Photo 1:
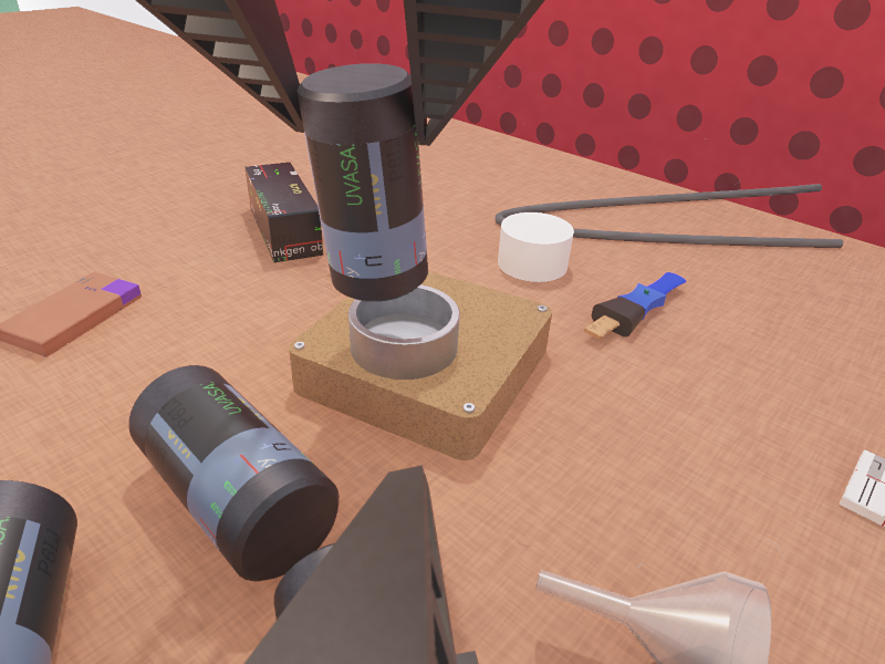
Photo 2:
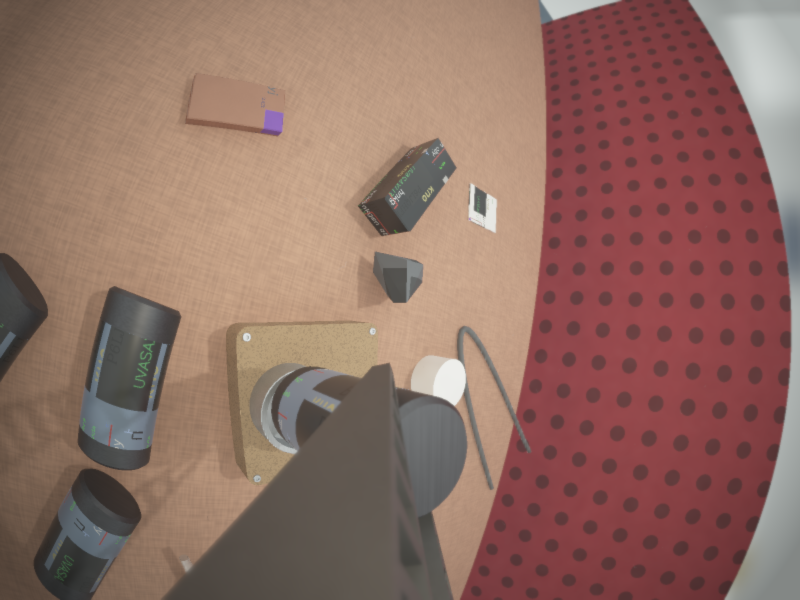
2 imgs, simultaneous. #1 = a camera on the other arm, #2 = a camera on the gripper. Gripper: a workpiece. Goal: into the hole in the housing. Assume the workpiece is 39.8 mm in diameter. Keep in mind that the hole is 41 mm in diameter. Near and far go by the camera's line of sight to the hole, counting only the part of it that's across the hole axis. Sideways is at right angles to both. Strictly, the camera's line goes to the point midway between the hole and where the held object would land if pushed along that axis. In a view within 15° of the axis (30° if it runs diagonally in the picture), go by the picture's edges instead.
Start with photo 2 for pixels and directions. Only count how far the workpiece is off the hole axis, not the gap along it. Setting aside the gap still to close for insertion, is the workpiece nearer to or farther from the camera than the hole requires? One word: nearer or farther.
nearer

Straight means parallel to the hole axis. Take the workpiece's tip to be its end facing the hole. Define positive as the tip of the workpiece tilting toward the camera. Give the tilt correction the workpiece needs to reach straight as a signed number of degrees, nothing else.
6

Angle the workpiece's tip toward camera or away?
toward

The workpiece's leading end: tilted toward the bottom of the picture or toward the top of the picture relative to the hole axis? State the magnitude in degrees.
Down, 1 degree

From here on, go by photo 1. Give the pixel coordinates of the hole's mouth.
(404,311)

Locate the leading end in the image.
(380,277)

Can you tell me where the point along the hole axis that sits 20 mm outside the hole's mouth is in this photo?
(404,270)

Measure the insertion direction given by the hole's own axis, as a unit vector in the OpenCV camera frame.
[-0.03, 0.82, 0.57]

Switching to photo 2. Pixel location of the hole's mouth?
(303,412)

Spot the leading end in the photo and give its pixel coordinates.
(309,407)

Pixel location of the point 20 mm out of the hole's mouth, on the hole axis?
(322,424)

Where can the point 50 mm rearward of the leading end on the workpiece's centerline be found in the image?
(368,437)

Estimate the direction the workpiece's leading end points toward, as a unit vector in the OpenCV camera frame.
[-0.63, 0.05, 0.78]

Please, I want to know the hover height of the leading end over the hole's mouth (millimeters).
16.1 mm

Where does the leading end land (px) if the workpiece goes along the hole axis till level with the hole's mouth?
(294,398)

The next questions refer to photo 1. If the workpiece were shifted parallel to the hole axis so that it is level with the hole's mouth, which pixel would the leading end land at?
(381,310)

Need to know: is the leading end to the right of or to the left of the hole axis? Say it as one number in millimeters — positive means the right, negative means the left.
-9.9

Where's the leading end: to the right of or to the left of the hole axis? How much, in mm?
Left, 9.9 mm
